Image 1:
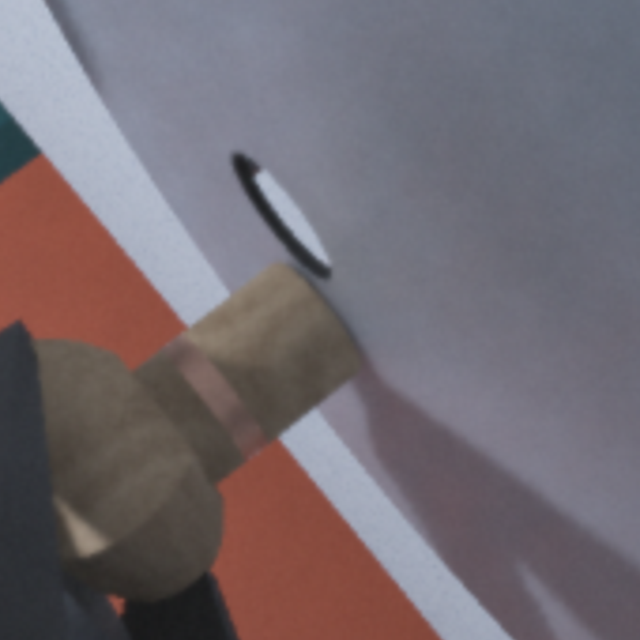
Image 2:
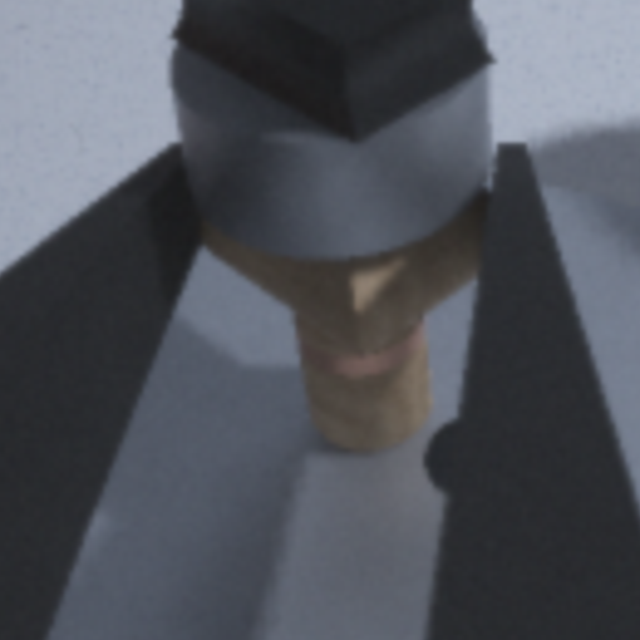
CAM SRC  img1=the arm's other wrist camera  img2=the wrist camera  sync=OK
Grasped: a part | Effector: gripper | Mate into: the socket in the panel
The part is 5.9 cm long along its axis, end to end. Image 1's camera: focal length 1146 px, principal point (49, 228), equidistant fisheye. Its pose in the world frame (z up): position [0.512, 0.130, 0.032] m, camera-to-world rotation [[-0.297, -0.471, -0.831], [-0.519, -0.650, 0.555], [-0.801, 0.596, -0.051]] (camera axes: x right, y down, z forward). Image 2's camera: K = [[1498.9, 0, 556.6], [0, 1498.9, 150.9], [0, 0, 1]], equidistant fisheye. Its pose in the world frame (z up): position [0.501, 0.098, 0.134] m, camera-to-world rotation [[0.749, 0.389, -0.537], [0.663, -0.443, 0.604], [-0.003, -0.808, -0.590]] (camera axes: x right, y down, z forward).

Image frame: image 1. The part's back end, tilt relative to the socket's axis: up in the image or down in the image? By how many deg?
0°
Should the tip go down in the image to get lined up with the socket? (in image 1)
no
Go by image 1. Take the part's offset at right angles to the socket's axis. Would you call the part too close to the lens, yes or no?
No
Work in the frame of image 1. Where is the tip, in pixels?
(318, 315)
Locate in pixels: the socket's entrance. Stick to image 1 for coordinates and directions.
(280, 216)
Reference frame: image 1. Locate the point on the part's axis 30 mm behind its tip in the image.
(84, 495)
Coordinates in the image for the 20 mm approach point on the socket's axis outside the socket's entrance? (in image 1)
(107, 348)
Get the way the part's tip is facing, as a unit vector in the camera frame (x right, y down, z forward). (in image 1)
[0.80, -0.60, 0.05]
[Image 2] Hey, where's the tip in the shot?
(370, 407)
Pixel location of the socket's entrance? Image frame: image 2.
(489, 457)
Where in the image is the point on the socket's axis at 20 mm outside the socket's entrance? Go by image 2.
(483, 327)
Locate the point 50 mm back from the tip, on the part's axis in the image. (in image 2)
(326, 37)
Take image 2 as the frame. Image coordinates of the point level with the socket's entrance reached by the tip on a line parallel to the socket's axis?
(371, 410)
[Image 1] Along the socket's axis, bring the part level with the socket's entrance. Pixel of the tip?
(322, 312)
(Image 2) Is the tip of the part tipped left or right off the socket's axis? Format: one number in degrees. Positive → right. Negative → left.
0
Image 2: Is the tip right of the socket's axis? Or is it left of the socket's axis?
left
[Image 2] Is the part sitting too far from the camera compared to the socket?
Yes
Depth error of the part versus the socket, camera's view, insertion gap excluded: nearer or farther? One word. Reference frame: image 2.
farther
